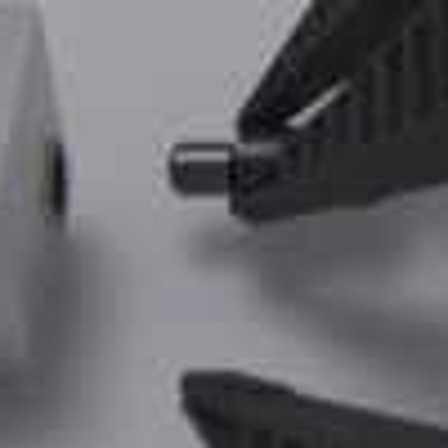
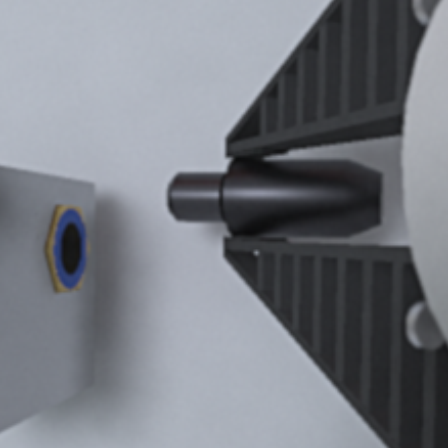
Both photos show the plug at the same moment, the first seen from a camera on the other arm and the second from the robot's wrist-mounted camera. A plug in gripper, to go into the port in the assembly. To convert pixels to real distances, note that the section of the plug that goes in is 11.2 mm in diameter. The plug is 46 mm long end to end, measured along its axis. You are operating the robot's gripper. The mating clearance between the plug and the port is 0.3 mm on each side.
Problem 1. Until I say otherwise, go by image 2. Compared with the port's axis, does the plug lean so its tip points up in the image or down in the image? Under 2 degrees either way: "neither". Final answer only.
neither

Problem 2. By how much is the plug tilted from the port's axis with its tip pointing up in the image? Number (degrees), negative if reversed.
1

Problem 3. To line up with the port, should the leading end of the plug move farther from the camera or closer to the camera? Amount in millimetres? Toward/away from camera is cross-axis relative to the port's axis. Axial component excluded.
Closer, 8 mm

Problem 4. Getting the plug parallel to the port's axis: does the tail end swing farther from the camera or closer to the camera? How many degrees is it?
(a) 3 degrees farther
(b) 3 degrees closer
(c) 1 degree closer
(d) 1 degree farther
a
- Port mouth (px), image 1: (58, 185)
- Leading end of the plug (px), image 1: (171, 169)
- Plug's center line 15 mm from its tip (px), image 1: (245, 167)
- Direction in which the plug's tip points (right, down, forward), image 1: [-0.99, 0.02, 0.12]
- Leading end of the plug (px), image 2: (172, 197)
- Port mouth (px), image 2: (71, 248)
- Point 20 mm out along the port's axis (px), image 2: (159, 249)
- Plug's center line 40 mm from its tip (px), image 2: (353, 198)
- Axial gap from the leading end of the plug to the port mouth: 20 mm
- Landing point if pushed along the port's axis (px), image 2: (85, 197)
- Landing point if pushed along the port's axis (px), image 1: (71, 168)
